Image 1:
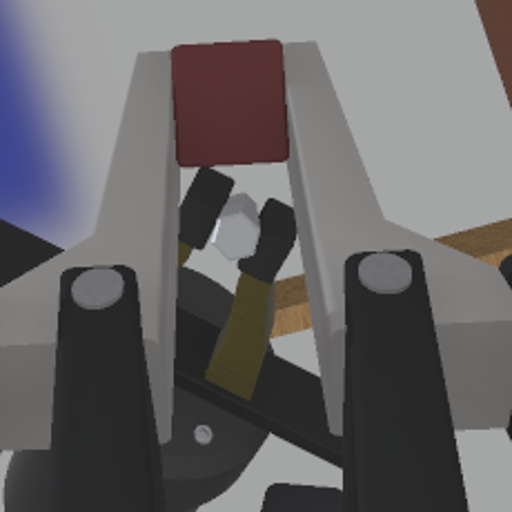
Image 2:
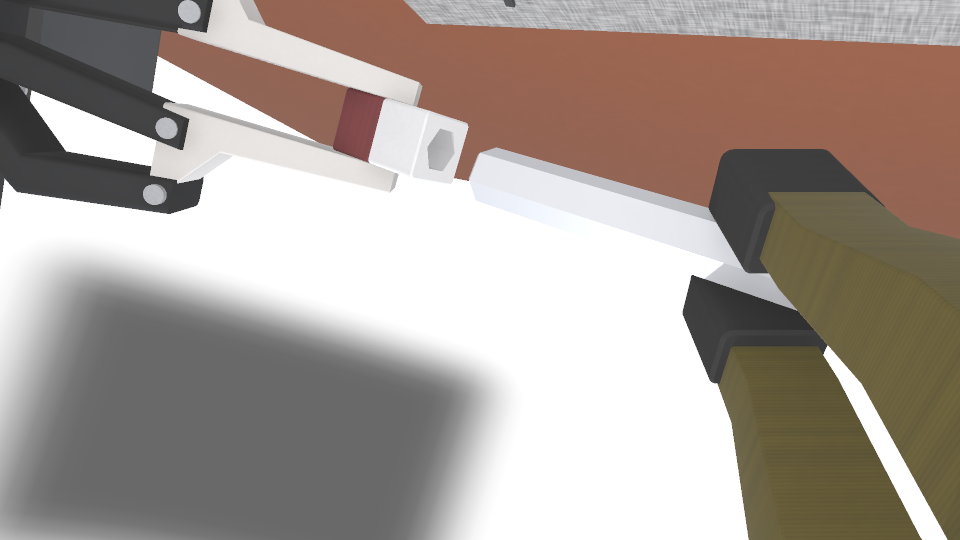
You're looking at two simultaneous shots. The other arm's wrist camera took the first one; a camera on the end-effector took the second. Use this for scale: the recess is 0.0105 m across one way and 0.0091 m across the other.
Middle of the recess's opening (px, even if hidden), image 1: (230, 113)
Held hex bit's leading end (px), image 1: (235, 237)
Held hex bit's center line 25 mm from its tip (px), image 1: (237, 225)
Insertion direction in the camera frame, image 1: [-0.04, -0.08, -1.00]
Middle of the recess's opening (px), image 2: (441, 150)
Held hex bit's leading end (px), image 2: (483, 173)
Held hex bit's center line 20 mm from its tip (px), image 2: (585, 205)
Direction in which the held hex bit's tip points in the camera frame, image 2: [-0.81, -0.33, 0.49]
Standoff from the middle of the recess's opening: 2.6 cm
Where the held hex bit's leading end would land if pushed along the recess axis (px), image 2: (373, 135)
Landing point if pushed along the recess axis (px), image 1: (236, 253)
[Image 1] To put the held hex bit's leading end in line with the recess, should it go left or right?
Left
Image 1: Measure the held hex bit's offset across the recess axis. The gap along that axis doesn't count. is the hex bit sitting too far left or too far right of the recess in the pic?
too far right
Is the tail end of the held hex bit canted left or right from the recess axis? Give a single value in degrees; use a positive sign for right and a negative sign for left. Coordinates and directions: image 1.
+1
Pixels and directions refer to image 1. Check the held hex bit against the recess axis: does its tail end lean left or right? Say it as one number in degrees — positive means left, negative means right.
-1
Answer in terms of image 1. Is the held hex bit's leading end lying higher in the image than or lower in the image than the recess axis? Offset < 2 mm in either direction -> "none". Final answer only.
Lower
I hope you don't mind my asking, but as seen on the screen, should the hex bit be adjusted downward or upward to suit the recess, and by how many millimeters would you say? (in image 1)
Upward, 22 mm
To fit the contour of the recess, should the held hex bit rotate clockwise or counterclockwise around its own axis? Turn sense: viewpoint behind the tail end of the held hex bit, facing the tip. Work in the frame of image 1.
Clockwise
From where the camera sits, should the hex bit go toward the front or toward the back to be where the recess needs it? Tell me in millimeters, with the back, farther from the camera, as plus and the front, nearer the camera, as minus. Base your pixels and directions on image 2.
+22 mm
